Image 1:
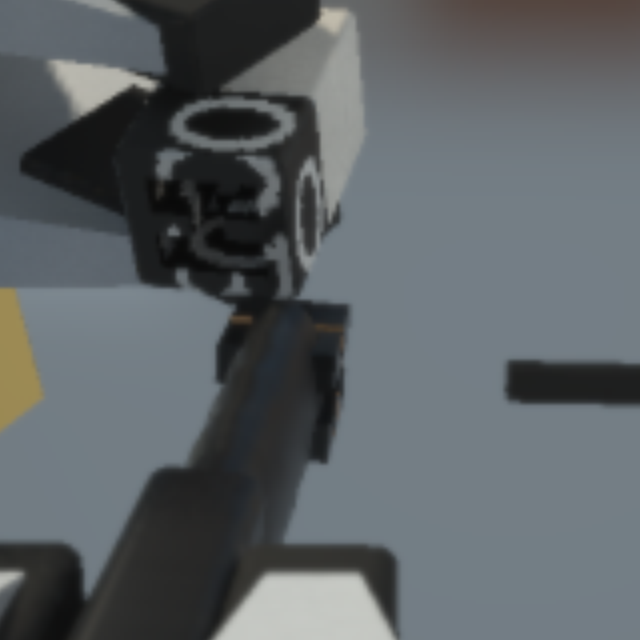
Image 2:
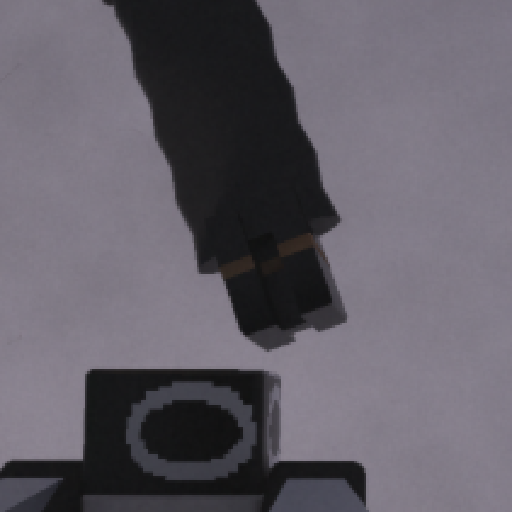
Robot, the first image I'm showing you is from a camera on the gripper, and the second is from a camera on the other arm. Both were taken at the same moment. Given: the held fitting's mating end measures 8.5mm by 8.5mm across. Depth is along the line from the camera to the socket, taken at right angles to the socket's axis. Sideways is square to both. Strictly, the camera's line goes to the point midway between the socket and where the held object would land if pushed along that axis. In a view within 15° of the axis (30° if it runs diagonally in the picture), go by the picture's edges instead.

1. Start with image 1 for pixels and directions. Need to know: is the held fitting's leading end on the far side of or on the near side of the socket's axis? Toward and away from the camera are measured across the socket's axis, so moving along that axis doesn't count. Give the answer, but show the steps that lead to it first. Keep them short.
Image 1: tip at (293, 348), socket at (207, 228)
Image 2: tip at (298, 328), socket at (191, 371)
Let g be the gap along the axis, d the offset away from image 1's camera, and s the offset to the right in image 1
s ≈ 9.9 mm
In image 1 it looks 5.4 mm out along the axis: 0.66 g + 0.75 d - 0.05 s = 5.4
In image 2 it looks 3.9 mm out along the axis: 1.0 g + 0.02 d - 0.02 s = 3.9
Solving: g = 4.0 mm, d = 4.3 mm
So: far side

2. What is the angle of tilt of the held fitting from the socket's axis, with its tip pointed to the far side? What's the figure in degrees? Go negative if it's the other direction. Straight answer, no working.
22
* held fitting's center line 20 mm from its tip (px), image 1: (254, 454)
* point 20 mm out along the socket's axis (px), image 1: (119, 399)
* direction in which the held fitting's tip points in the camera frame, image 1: [-0.01, -0.31, 0.95]
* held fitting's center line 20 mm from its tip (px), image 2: (232, 136)
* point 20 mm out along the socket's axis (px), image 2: (197, 134)
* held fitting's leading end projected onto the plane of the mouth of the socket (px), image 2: (297, 374)
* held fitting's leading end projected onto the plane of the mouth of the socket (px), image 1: (306, 315)

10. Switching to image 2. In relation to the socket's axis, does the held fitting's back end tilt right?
no

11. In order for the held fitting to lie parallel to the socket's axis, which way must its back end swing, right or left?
right
